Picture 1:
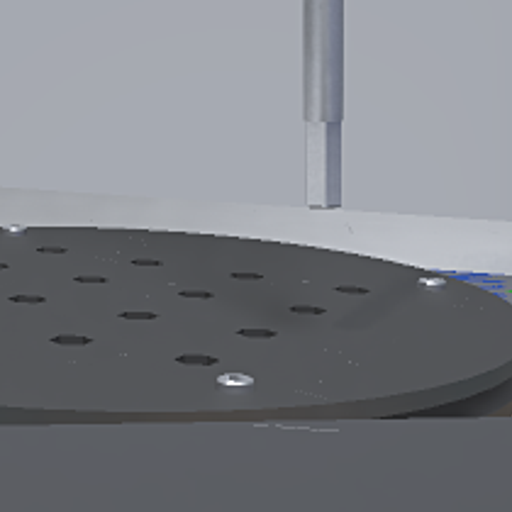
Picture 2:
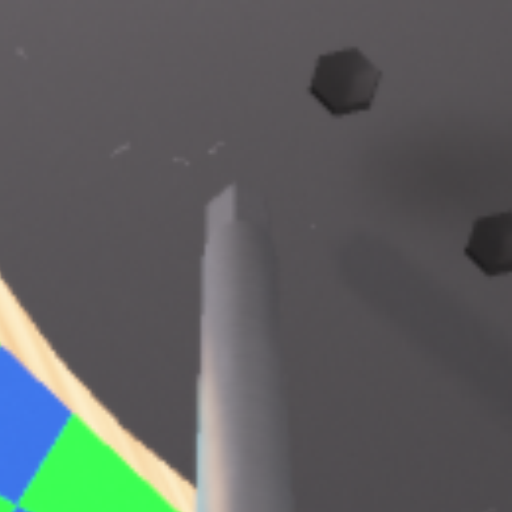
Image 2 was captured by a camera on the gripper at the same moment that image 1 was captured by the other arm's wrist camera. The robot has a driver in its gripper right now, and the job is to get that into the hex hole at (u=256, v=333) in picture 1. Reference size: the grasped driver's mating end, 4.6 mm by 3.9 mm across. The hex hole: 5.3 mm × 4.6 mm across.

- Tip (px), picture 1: [323, 206]
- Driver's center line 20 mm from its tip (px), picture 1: [323, 32]
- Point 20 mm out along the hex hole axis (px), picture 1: [265, 170]
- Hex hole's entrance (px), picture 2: [344, 82]
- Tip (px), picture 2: [239, 214]
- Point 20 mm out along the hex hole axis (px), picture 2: [349, 163]
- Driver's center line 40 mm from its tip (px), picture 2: [242, 417]
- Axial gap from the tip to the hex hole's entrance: 16.7 mm
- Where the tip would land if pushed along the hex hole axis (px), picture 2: [245, 143]
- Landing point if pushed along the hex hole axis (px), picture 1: [314, 345]

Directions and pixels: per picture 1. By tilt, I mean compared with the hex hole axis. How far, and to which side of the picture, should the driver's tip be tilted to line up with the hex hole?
3° to the left

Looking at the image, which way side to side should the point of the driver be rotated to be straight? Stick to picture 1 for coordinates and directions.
Left

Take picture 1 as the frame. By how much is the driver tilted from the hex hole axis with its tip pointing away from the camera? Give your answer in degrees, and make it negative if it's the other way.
0

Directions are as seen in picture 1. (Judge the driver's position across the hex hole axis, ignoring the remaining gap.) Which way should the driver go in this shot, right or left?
It should go left.

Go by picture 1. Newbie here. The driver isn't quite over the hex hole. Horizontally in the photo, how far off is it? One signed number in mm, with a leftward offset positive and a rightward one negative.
-7.1 mm

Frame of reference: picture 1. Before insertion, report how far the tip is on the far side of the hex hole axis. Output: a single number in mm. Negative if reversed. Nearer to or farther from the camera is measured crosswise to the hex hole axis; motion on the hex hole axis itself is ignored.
-4.6

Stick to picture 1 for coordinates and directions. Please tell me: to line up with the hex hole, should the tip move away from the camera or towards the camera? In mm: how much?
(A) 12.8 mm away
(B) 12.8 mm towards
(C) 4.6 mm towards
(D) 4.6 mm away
D
